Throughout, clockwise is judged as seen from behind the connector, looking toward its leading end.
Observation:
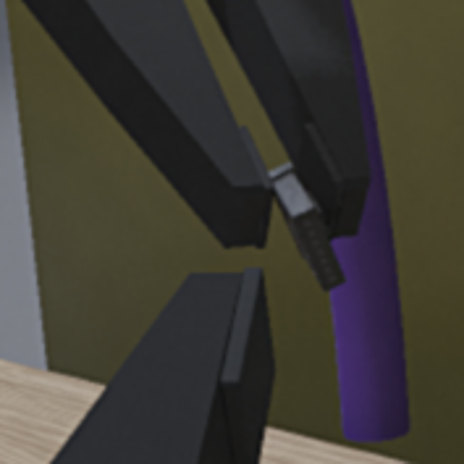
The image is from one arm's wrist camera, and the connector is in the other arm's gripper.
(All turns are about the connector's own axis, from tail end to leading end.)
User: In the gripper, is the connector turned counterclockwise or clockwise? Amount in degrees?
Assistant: clockwise, 26 degrees
